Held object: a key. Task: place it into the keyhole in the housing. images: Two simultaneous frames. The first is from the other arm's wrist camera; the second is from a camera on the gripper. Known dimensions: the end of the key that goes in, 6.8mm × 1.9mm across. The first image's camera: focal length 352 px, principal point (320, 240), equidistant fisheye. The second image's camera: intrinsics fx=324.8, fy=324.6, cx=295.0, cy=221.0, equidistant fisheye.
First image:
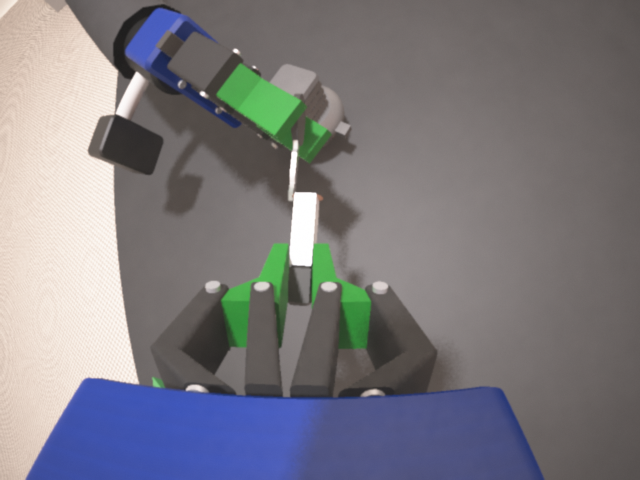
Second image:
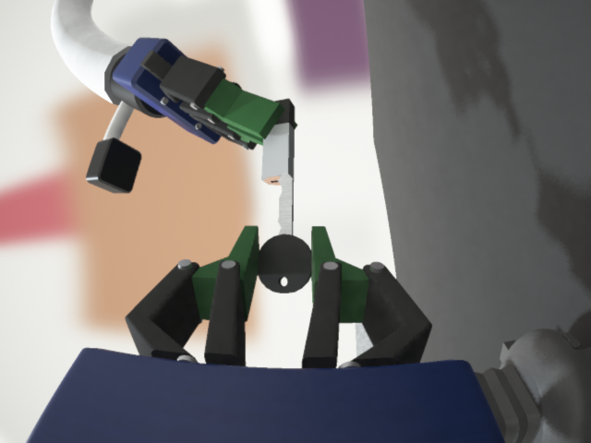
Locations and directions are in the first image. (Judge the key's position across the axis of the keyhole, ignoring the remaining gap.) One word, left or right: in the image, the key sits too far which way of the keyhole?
left
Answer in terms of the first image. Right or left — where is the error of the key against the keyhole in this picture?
Left
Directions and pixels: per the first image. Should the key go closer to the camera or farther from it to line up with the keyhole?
Closer
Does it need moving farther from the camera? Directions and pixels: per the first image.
No.
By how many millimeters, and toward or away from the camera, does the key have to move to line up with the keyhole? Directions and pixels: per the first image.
8.4 mm toward the camera.
